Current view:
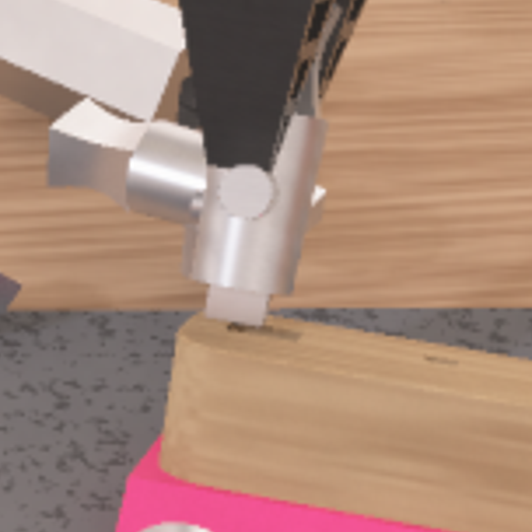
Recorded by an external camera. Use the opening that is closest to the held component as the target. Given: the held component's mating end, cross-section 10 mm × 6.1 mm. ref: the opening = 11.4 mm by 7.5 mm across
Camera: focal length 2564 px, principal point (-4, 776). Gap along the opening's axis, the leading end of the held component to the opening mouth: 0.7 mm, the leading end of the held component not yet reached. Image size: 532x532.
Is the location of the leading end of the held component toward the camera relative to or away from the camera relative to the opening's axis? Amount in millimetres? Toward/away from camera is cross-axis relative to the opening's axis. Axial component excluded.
Can't tell exactly from this view: probably between 4.0 mm toward and 8.0 mm away. A closer look or another angle would help.

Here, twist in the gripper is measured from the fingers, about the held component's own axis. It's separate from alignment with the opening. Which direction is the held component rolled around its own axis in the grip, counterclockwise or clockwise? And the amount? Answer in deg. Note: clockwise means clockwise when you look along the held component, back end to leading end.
Can't tell exactly from this view: probably between 20° clockwise and 8° counterclockwise. A closer look or another angle would help.

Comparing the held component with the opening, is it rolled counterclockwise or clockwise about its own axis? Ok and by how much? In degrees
Unclear from this view: probably between 10° clockwise and 19° counterclockwise. I'd look again from closer, or from another side.

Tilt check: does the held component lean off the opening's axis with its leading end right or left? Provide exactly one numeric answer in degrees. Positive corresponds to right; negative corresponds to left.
-1

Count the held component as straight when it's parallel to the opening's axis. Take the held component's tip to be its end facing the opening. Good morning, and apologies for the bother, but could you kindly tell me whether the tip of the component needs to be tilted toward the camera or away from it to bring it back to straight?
Away

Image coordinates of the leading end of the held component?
(235, 321)

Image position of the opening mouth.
(264, 330)

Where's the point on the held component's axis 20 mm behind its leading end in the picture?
(256, 202)

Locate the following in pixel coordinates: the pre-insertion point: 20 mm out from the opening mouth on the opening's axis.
(283, 212)

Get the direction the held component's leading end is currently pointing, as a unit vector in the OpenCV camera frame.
[-0.16, 0.96, 0.25]

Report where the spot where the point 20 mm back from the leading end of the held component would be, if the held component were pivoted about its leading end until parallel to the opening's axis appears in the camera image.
(253, 203)

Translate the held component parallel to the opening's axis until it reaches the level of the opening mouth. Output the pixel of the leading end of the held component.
(234, 325)
